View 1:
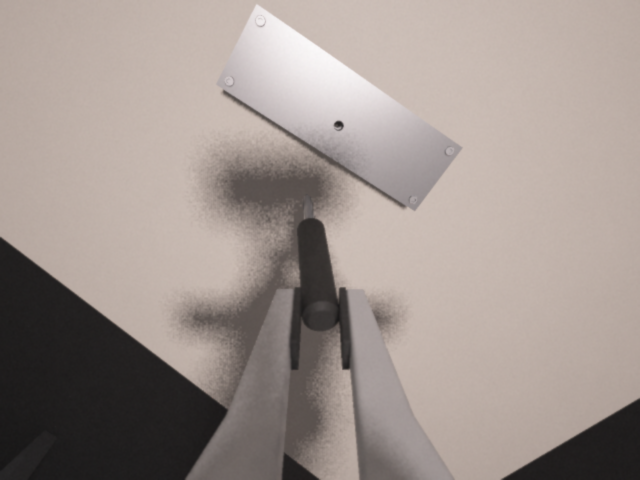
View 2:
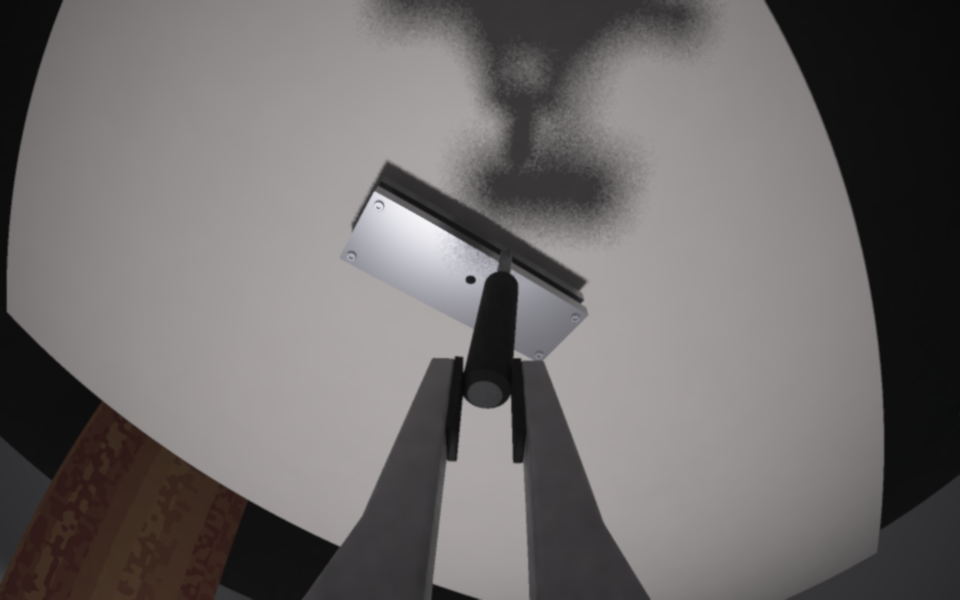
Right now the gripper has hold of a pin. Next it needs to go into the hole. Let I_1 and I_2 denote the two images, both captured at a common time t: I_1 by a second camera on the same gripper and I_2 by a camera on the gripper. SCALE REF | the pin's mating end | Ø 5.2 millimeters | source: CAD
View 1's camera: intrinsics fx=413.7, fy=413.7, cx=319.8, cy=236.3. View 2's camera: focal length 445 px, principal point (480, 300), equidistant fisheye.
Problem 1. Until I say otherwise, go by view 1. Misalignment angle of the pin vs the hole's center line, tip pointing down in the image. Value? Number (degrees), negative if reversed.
-8.0
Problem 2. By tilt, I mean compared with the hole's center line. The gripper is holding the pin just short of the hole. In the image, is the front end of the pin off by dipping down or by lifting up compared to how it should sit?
up
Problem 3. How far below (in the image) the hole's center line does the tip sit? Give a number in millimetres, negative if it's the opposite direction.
33
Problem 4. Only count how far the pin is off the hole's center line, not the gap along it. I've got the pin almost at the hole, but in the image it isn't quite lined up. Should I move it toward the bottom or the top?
top
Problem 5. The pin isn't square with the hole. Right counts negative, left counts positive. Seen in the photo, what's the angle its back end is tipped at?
-4.4°
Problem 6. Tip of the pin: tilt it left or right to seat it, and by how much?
Right by 4.4°
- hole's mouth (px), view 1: (338, 125)
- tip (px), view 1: (306, 194)
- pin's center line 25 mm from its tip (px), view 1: (309, 215)
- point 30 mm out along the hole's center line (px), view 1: (341, 132)
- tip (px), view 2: (507, 248)
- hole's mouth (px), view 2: (470, 279)
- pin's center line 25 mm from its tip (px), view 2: (503, 270)
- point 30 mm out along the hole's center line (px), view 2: (467, 314)
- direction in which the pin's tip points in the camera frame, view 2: [0.11, -0.46, 0.88]
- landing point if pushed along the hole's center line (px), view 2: (506, 224)
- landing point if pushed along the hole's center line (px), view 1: (307, 183)
